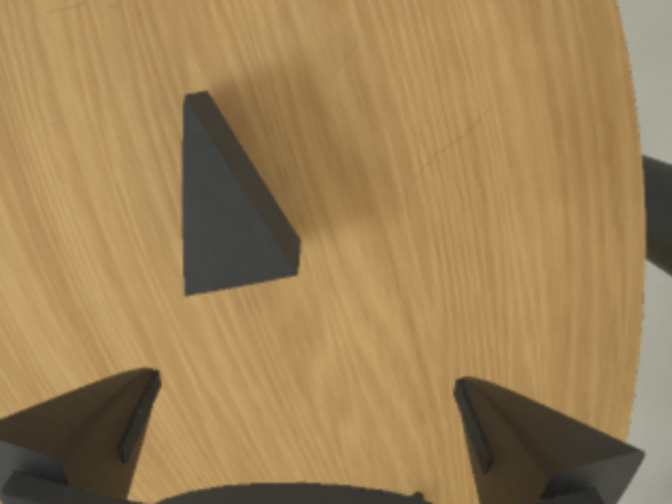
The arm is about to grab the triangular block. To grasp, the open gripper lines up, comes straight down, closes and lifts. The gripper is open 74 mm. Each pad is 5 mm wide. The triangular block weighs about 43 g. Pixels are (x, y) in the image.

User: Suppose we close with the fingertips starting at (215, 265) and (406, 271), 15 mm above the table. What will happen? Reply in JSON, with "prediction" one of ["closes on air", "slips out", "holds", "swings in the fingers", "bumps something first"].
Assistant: {"prediction": "bumps something first"}
